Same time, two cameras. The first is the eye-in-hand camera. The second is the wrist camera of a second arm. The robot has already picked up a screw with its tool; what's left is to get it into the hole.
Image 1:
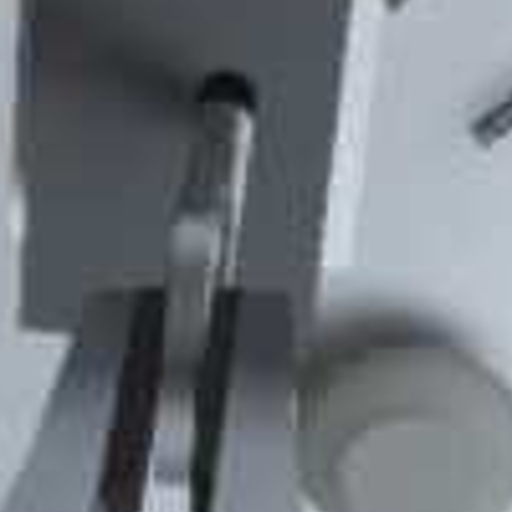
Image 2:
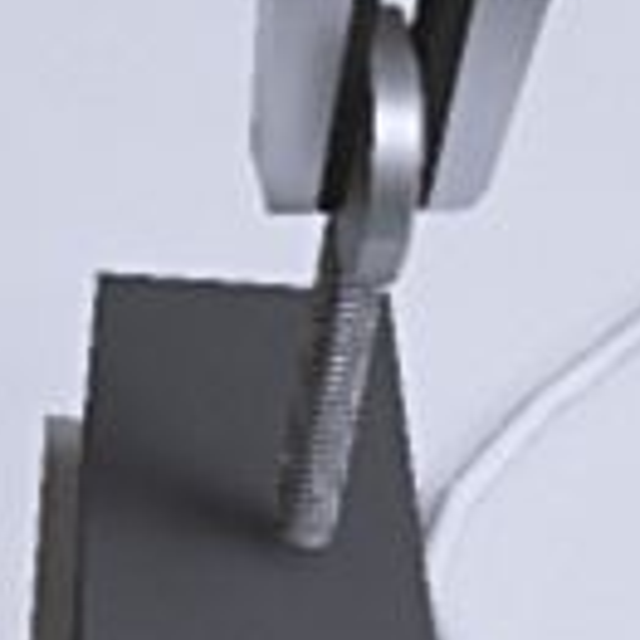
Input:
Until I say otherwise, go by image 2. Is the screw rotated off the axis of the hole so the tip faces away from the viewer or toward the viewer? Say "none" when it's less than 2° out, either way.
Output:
none

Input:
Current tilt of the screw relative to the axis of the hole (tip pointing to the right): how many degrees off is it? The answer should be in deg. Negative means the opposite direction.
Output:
1

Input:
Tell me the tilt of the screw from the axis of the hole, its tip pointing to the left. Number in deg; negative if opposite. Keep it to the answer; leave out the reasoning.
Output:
-1

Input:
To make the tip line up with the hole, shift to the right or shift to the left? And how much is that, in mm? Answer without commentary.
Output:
0 mm

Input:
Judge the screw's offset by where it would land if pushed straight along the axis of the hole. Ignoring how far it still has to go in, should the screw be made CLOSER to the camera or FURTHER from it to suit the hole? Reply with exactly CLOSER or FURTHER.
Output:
FURTHER

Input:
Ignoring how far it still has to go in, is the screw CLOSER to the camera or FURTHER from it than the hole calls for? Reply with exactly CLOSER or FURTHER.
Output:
CLOSER
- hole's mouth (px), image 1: (226, 97)
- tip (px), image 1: (223, 123)
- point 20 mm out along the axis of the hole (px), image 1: (207, 246)
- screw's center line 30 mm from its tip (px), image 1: (187, 351)
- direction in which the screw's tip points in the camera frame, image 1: [0.01, -0.55, 0.84]
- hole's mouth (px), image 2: (299, 525)
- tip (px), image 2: (302, 529)
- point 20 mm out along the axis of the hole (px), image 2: (348, 292)
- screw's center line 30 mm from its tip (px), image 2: (374, 141)
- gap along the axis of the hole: 1 mm
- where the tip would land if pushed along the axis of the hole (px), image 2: (299, 541)
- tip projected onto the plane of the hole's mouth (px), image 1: (224, 115)

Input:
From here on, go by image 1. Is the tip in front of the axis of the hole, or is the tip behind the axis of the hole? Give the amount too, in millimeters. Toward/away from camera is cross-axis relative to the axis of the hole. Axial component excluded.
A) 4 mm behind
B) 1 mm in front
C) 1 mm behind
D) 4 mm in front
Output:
C

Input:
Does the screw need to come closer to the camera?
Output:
Yes.
